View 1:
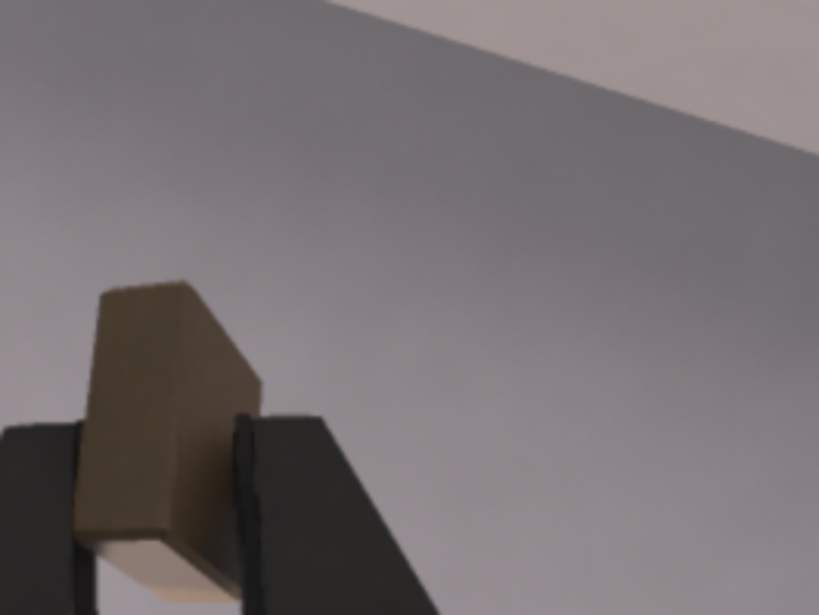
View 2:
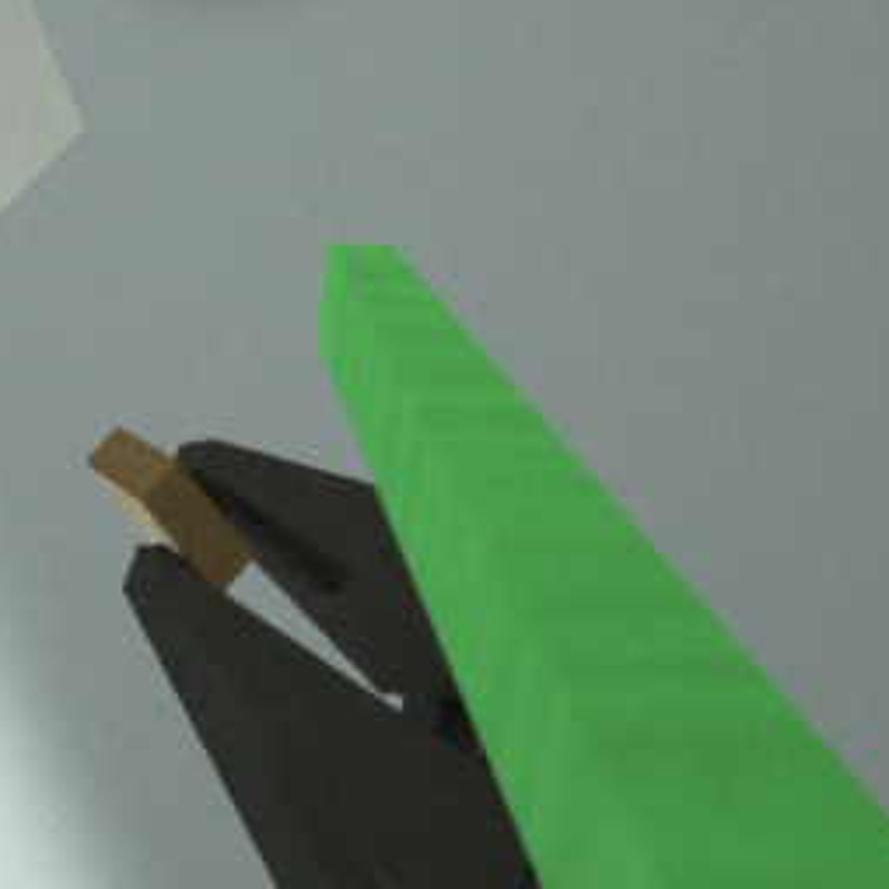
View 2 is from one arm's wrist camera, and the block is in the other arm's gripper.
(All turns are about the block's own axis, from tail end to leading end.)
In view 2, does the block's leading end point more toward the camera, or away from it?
toward

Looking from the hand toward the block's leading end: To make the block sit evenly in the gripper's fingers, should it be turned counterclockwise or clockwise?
clockwise

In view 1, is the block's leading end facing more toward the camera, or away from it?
away

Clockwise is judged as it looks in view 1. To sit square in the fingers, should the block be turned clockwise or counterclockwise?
clockwise

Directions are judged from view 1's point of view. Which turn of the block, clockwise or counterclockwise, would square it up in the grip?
clockwise
